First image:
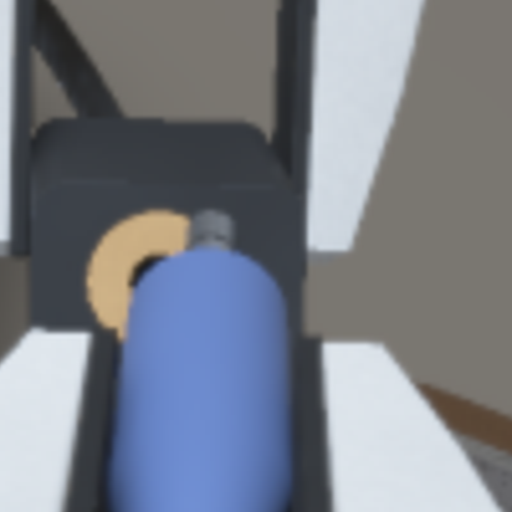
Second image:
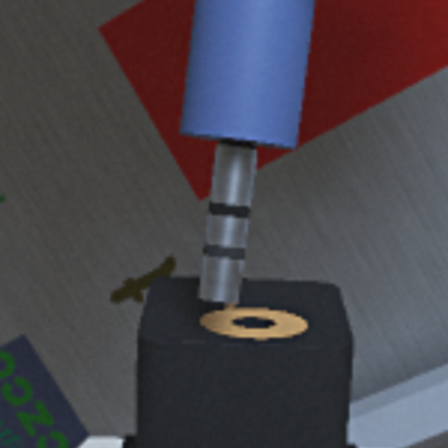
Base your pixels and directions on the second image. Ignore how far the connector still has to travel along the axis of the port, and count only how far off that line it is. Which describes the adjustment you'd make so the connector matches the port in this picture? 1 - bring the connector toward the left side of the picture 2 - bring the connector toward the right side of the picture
2
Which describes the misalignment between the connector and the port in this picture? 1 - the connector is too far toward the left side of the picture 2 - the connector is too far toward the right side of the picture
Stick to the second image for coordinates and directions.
1
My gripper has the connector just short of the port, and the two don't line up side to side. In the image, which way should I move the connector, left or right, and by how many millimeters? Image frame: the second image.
Right, 3 mm
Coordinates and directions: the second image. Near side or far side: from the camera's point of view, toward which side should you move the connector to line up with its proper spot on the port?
Far side
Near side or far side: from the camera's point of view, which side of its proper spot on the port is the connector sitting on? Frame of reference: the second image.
Near side
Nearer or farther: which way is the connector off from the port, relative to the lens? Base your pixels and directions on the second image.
Nearer
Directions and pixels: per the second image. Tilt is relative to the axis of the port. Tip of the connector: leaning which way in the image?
Left
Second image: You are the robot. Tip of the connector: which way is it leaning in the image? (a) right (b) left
b
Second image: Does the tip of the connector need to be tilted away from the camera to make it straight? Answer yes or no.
yes
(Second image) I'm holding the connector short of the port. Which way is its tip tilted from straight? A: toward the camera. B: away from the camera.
A
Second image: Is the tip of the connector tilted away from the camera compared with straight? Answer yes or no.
no
